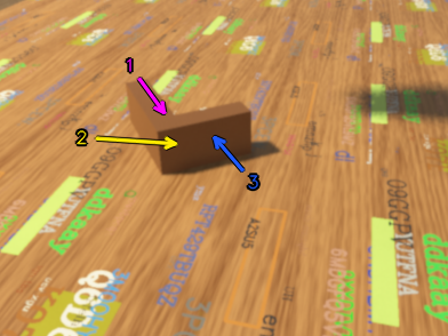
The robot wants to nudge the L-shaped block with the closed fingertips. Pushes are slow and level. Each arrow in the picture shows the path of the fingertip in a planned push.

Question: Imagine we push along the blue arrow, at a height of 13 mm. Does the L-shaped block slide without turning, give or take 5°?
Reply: No
